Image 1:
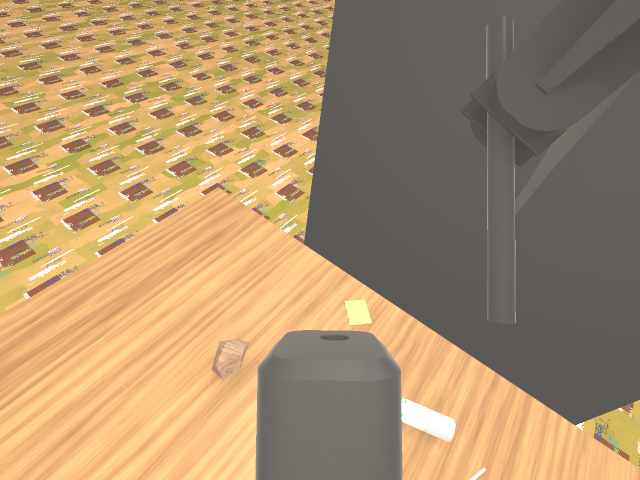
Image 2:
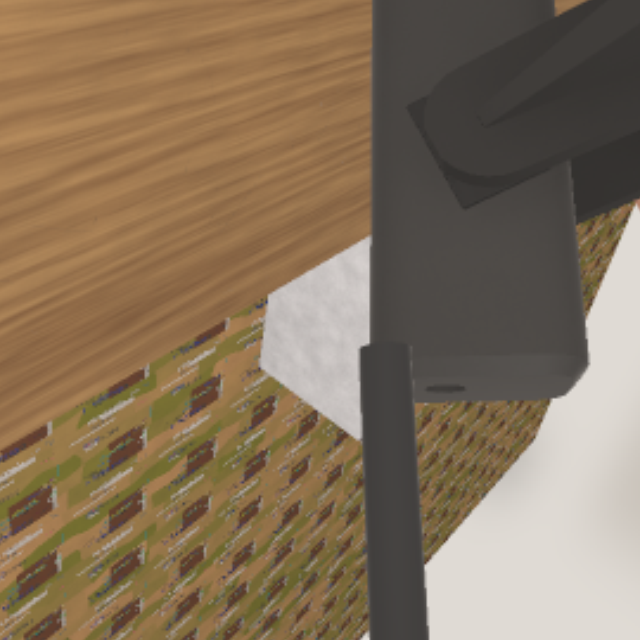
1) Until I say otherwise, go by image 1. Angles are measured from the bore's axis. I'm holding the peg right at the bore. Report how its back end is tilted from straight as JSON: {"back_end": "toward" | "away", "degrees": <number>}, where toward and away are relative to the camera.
{"back_end": "toward", "degrees": 3}

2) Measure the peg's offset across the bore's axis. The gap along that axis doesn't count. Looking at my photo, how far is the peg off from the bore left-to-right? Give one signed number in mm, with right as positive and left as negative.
+35.6 mm

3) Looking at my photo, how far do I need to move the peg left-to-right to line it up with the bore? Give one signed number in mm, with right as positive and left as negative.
-35.6 mm

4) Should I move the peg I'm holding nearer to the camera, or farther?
I should move it nearer.
